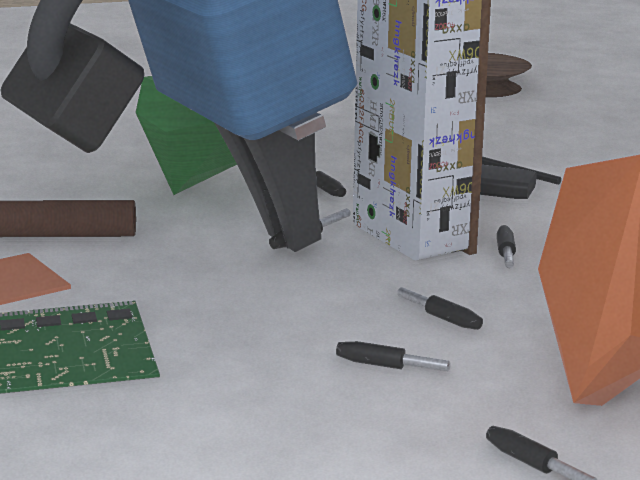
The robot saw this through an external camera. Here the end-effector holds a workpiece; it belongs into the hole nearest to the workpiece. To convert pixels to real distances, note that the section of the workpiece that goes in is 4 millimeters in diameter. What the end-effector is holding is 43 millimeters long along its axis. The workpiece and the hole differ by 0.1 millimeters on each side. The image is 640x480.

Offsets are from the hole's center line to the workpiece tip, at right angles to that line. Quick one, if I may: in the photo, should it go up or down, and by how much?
Down, 1.9 mm

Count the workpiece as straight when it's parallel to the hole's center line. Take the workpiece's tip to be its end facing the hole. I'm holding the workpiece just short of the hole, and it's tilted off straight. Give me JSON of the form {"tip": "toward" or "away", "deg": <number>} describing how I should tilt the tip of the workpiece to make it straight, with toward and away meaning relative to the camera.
{"tip": "toward", "deg": 3}

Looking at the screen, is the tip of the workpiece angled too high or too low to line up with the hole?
Too high

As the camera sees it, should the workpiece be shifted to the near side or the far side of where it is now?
the far side
